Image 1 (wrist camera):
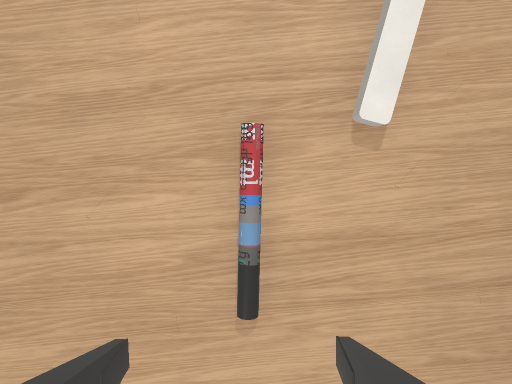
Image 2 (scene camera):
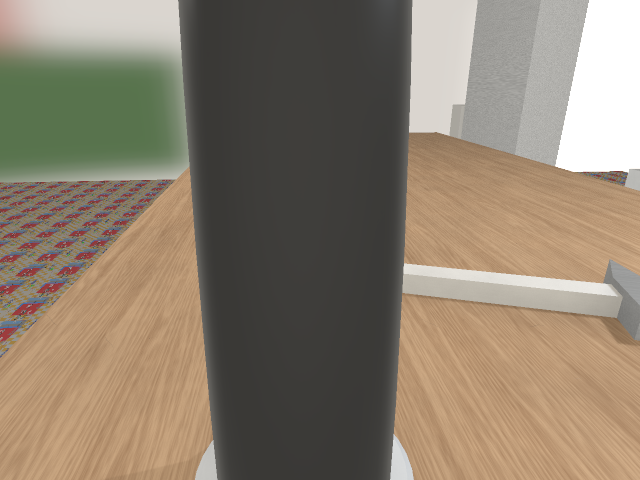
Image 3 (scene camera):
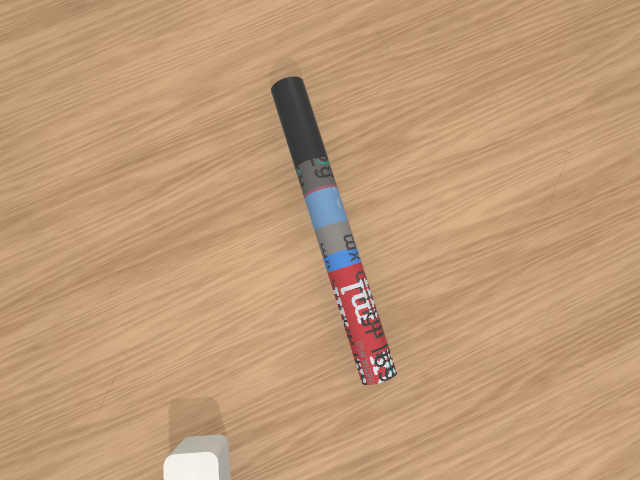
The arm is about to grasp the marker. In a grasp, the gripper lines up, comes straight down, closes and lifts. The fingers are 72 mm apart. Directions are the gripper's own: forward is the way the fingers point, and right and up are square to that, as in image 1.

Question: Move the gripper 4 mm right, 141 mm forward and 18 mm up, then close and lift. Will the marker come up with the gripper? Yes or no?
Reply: Yes
